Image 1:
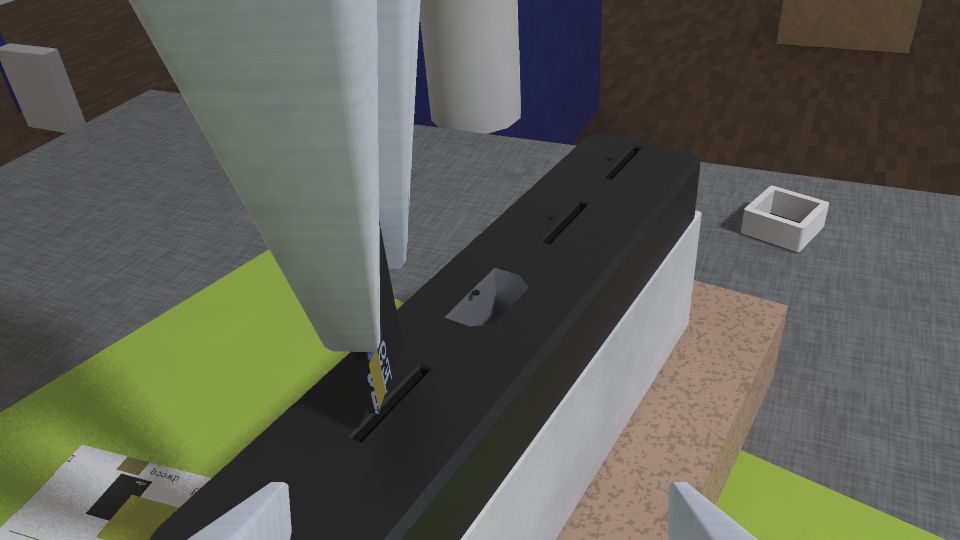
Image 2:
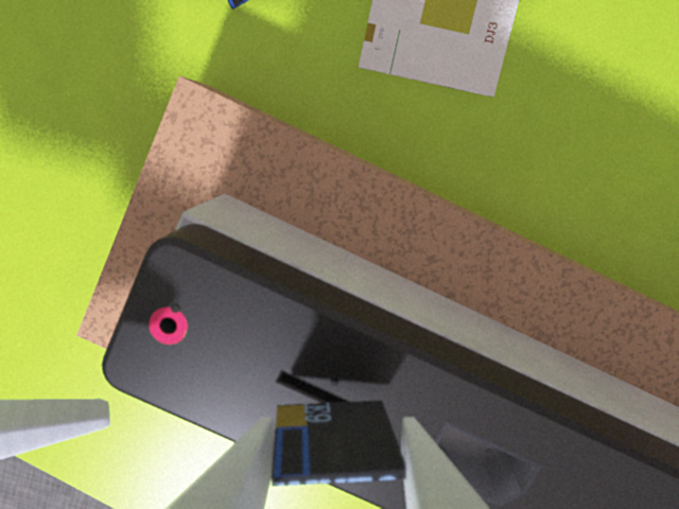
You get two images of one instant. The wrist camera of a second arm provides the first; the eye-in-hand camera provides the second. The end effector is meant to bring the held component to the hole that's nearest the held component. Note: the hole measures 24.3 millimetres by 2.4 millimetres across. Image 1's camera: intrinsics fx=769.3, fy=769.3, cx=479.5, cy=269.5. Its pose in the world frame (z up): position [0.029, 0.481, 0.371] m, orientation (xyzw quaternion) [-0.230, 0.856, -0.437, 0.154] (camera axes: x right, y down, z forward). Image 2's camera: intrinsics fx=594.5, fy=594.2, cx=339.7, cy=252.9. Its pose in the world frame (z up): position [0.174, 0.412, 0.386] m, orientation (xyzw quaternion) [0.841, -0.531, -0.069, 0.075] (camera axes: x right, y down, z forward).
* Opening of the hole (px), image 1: [392, 400]
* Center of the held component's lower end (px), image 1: [387, 377]
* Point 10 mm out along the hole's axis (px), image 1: [386, 366]
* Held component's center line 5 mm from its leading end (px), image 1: [383, 358]
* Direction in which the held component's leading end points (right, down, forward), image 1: [0.11, 0.88, 0.47]
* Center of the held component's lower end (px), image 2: [330, 406]
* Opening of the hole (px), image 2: [326, 397]
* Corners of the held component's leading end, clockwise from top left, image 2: [277, 404], [381, 399], [382, 408], [277, 413]
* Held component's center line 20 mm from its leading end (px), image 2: [335, 446]
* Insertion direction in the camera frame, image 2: [0.04, -0.20, 0.98]
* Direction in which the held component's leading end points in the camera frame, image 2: [-0.07, -0.14, 0.99]
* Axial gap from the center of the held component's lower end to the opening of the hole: 5.7 mm
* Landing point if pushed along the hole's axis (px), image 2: [331, 395]
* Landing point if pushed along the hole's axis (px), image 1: [390, 397]
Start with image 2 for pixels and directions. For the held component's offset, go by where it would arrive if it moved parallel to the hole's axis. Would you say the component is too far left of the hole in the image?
No
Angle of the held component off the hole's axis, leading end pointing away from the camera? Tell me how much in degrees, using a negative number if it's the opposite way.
4
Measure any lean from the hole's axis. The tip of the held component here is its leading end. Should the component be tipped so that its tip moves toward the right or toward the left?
Its tip should move toward the right.
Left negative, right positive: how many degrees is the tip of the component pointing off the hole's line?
-6°
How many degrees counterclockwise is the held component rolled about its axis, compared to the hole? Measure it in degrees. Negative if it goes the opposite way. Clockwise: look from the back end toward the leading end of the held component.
26
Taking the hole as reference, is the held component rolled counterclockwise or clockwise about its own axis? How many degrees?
26° counterclockwise
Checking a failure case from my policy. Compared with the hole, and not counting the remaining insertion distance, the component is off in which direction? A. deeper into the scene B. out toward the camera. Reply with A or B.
B
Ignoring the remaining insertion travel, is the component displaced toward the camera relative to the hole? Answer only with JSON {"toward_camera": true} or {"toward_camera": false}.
{"toward_camera": true}
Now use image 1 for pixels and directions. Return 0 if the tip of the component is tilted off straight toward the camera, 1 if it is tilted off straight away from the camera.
0
